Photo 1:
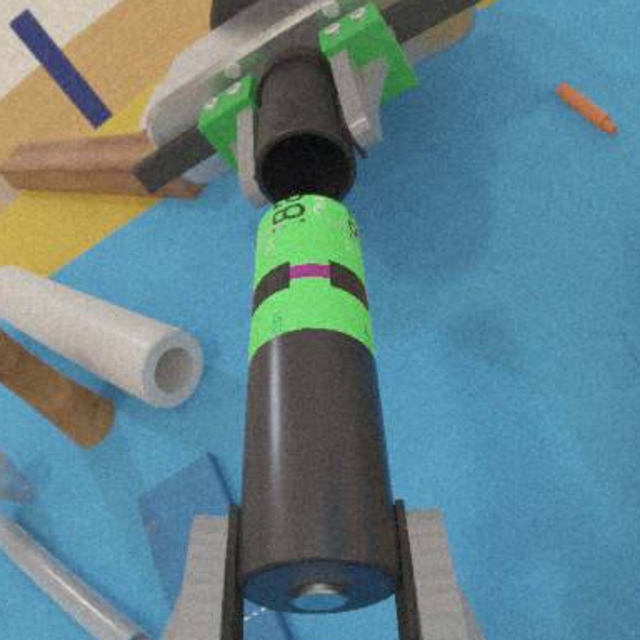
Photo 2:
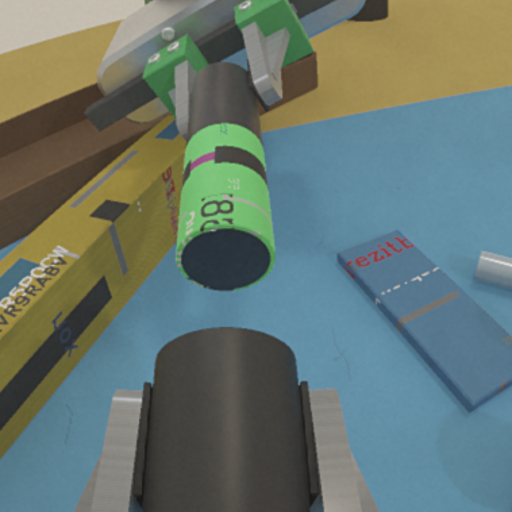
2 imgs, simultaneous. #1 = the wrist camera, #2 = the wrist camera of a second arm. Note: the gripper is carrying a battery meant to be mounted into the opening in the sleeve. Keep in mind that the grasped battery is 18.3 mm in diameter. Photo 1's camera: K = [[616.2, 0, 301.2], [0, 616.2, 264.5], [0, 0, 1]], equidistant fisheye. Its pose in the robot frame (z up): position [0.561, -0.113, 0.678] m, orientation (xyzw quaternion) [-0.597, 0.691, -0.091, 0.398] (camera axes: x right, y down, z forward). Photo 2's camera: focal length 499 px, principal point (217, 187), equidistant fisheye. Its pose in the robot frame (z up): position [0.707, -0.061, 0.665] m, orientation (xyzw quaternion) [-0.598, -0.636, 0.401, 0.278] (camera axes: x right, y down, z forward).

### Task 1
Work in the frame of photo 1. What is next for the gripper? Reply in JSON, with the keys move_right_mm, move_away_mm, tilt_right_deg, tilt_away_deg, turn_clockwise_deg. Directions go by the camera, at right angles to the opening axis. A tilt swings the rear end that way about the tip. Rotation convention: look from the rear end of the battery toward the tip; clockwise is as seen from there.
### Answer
{"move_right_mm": 0.0, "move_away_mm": -0.2, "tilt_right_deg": 0, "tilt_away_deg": 0, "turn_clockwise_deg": 0}
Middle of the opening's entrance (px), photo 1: (305, 172)
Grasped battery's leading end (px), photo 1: (307, 236)
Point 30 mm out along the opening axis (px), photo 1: (308, 263)
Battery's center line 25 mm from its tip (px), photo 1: (311, 335)
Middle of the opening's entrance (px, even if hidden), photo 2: (225, 364)
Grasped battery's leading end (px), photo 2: (225, 261)
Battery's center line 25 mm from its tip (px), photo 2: (224, 176)
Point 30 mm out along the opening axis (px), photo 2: (224, 229)
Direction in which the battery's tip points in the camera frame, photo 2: [0.00, 0.64, -0.77]
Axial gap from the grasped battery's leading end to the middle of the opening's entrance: 22 mm
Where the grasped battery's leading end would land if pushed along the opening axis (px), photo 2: (226, 365)
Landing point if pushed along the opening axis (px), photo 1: (305, 173)
